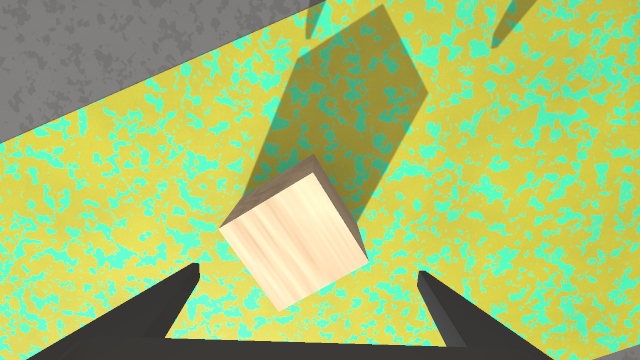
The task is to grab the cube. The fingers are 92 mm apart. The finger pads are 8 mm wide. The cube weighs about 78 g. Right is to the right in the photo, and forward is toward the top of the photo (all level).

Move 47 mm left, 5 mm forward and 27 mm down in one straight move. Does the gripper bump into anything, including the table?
Yes

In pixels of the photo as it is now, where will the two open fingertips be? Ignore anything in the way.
[121, 233] and [308, 240]

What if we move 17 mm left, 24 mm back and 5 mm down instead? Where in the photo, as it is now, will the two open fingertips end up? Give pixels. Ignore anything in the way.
[170, 314] and [374, 320]

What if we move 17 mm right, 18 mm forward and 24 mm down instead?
[249, 210] and [441, 217]

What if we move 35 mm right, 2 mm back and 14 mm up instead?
[280, 294] and [518, 302]

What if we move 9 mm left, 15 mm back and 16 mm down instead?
[195, 282] and [387, 289]
